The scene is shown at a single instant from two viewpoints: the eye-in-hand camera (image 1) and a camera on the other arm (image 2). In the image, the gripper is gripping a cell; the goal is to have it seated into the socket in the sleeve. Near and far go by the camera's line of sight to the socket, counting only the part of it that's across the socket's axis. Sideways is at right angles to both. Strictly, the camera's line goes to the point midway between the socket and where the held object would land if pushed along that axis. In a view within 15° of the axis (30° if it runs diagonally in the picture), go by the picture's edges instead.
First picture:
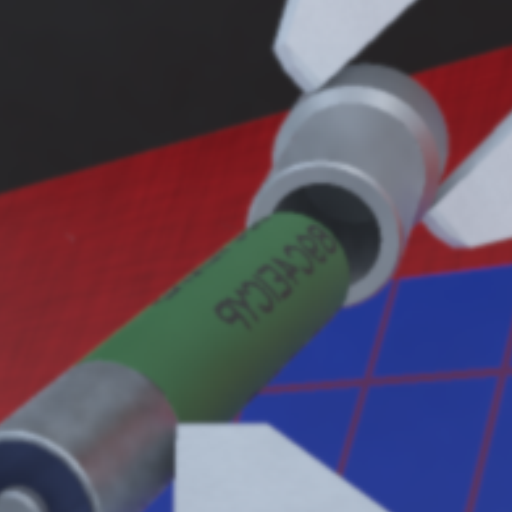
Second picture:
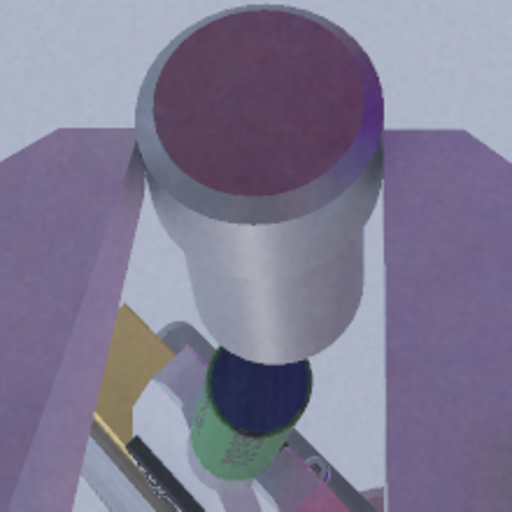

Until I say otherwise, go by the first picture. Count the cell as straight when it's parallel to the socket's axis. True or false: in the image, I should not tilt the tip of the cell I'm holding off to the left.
False

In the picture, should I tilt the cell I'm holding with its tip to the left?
Yes

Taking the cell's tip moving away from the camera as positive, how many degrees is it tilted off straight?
-5.1°

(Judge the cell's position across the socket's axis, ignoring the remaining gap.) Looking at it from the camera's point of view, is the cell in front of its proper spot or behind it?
front
